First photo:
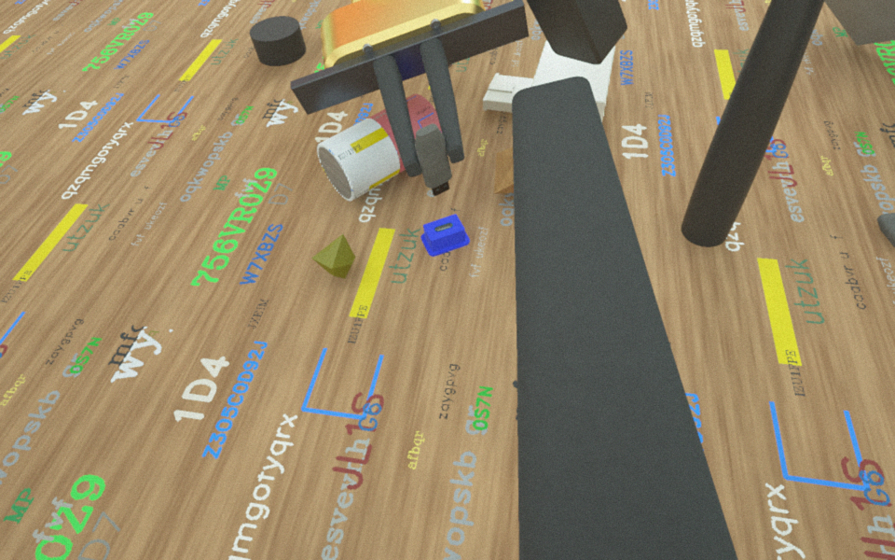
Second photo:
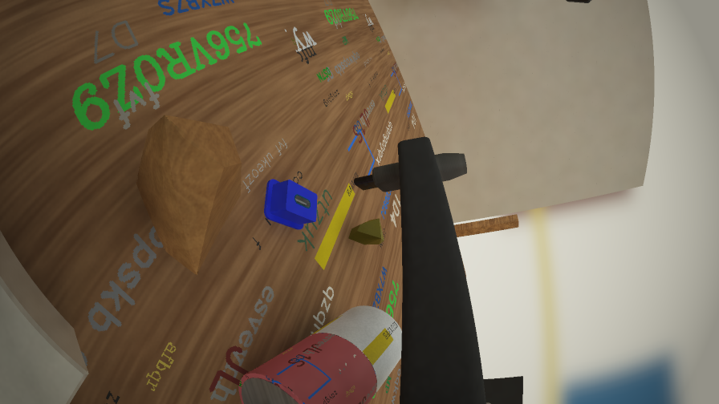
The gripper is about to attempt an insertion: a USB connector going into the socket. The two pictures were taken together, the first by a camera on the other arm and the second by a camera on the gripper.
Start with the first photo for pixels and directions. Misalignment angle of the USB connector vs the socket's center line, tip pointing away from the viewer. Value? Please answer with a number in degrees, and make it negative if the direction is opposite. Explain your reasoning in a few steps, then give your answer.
Tip at [441, 191]
30 mm back along its center line: [429, 139]
If it were straight, that would be at [435, 136]
The difference has a component of 2.3 px toward the viewer
At about 1.53 px/mm, that's 2.3 / 1.53 = 1.5 mm
Its rear end leans asin(1.5 / 30) = 3° that way, so its tip points away from the viewer
Answer: 3
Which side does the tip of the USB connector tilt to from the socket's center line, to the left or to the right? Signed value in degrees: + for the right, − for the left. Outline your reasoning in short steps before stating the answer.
Tip at [441, 191]
30 mm back along its center line: [429, 139]
If it were straight, that would be at [435, 136]
The difference has a component of 6.4 px to the left
At about 2.47 px/mm, that's 6.4 / 2.47 = 2.6 mm
Its rear end leans asin(2.6 / 30) = 5° that way, so its tip points to the right
Answer: 5
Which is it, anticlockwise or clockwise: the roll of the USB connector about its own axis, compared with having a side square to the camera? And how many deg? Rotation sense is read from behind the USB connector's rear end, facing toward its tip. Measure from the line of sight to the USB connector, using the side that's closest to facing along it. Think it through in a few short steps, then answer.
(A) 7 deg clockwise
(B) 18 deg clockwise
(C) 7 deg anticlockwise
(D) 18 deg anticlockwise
Across its tip, its midline runs from [433, 195] to [449, 187]
Square to the camera, that would run from [432, 193] to [450, 189]
So it's rolled about 18° anticlockwise
Answer: D
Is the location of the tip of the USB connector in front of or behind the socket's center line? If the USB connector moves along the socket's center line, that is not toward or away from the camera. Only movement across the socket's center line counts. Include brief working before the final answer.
The first photo: tip at [441, 191], socket at [443, 227]
The second photo: tip at [358, 184], socket at [302, 201]
Let g be the gap along the axis, d the offset away from the first photo's camera, and s the offset to the right in the first photo
s ≈ 0.9 mm
In the first photo it looks 15.9 mm out along the axis: 0.7 g + 0.72 d = 15.9
In the second photo it looks 19.1 mm out along the axis: 0.79 g - 0.41 d - 0.45 s = 19.1
Solving: g = 24.0 mm, d = -1.3 mm
Answer: In front
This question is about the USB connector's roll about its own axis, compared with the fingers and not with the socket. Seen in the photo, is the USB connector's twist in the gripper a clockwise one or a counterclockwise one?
It's a counterclockwise twist.
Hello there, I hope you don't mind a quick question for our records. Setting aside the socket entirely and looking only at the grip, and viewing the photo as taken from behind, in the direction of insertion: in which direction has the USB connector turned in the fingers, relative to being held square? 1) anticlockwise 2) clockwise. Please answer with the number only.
1
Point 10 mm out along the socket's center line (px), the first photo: [442, 212]
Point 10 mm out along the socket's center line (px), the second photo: [324, 196]
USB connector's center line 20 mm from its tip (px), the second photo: [417, 172]
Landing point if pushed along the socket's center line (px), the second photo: [302, 197]
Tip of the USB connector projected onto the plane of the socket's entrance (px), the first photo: [445, 228]
